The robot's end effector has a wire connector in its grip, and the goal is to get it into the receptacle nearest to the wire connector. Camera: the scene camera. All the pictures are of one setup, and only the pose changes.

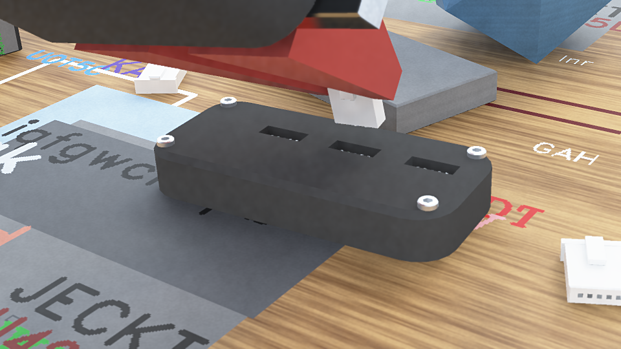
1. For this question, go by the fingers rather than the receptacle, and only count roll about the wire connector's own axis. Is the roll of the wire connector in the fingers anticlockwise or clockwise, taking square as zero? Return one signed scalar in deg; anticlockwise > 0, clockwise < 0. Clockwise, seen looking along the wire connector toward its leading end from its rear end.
+10.6
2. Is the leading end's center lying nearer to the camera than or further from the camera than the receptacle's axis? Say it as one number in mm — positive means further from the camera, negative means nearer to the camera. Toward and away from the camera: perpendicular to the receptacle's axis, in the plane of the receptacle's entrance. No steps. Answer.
+3
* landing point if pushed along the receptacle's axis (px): [361, 142]
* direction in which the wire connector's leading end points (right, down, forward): [0.20, 0.82, 0.54]

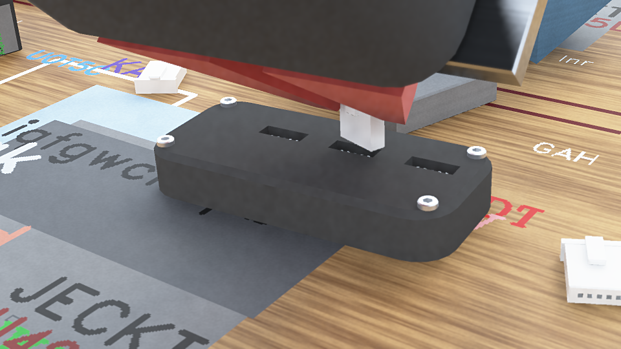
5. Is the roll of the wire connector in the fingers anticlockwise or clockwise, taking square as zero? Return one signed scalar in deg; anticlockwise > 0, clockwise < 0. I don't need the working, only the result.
-23.6
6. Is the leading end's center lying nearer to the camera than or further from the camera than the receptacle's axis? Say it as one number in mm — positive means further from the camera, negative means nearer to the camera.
-1
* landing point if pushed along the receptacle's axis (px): [362, 150]
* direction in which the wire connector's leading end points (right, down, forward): [0.04, 0.90, 0.43]

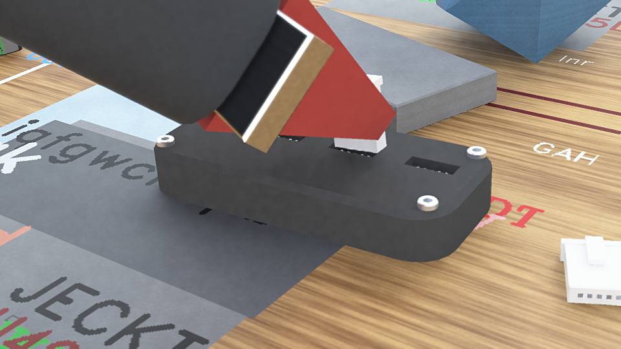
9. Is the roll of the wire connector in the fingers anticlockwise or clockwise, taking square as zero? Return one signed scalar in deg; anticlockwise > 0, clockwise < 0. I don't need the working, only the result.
+28.8
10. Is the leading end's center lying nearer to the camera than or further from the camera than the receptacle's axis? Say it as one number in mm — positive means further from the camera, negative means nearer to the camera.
-4
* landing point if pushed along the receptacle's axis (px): [360, 155]
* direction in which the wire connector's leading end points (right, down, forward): [0.13, 0.90, 0.42]
